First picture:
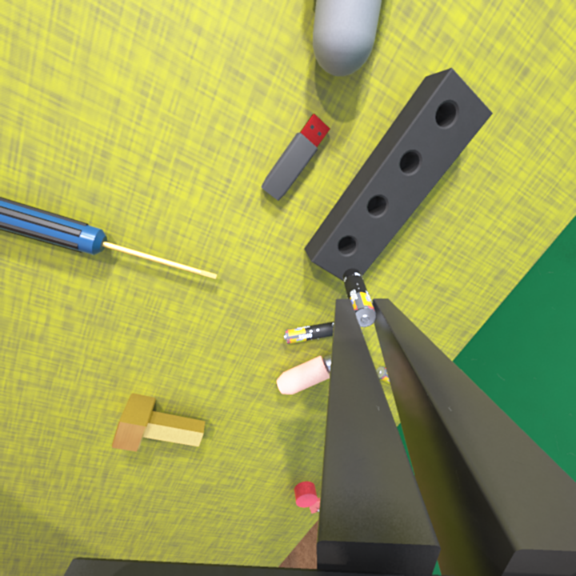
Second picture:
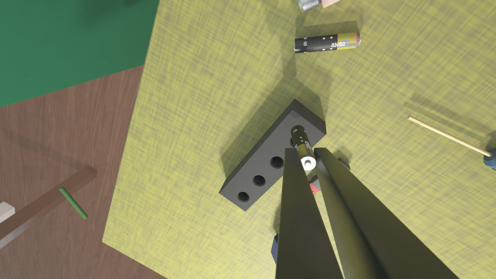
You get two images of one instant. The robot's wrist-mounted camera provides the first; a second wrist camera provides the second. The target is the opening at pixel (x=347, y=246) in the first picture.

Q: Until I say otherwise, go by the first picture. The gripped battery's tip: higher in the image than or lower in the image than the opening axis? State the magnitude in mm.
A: Lower, 14.4 mm
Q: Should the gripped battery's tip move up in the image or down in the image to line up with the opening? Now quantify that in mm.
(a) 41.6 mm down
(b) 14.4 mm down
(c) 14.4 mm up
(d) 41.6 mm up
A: c
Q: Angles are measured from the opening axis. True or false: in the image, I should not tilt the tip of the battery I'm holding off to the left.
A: False
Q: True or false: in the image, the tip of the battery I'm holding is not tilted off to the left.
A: True
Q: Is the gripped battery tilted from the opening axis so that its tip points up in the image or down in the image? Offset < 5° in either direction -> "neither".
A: neither
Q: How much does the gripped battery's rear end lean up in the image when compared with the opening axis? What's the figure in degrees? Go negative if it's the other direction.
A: -1
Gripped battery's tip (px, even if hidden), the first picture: (351,276)
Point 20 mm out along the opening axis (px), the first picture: (359,258)
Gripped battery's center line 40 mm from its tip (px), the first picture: (363,313)
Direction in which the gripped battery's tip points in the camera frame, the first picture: [0.06, -0.45, 0.89]
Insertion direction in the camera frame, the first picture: [-0.13, -0.44, 0.89]
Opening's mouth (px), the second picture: (297,141)
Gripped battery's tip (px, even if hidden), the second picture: (297,131)
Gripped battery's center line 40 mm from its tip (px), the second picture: (306,160)
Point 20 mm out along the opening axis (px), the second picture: (295,153)
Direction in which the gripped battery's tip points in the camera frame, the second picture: [0.06, -0.45, 0.89]
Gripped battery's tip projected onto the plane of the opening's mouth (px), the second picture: (298,125)
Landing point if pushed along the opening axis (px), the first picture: (346,268)
